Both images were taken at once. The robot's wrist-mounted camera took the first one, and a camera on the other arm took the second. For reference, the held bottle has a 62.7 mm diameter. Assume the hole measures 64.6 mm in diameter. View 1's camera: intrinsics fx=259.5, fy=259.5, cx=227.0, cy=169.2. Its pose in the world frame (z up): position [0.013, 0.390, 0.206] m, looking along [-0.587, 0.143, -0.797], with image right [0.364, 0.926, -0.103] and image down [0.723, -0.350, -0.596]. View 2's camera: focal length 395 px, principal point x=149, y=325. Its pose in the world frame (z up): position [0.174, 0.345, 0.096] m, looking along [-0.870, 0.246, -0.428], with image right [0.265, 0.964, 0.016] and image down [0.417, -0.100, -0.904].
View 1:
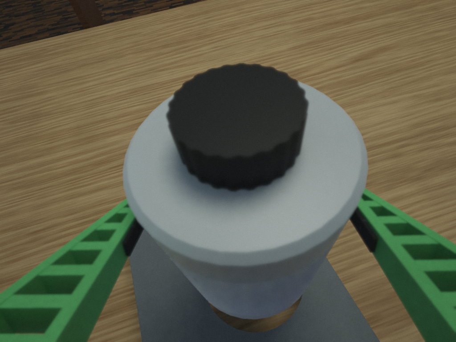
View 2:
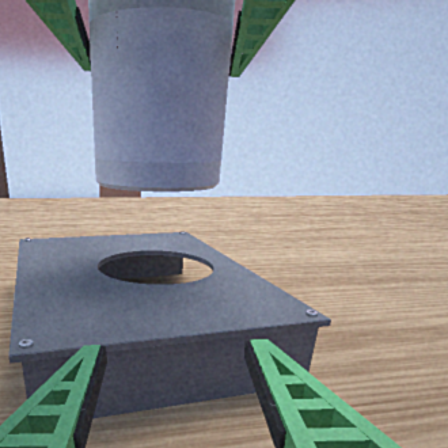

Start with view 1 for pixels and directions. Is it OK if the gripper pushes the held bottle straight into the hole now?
Yes. It's lined up and straight, so push it straight in.
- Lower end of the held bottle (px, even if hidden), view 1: x=249, y=249
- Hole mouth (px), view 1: x=252, y=273
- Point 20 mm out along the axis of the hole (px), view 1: x=251, y=263
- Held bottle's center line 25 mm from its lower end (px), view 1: x=247, y=229
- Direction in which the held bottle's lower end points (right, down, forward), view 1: [0.10, 0.59, 0.80]
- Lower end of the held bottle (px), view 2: x=157, y=184
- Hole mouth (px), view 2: x=155, y=265
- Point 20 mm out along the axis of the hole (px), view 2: x=156, y=229
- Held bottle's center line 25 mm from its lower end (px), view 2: x=158, y=130
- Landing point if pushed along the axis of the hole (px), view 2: x=155, y=265
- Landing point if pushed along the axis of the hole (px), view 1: x=252, y=272
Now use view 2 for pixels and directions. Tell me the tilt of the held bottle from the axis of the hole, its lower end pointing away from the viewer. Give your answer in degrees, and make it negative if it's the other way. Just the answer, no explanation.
0
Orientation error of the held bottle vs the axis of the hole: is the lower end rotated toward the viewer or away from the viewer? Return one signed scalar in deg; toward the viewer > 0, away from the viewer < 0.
0
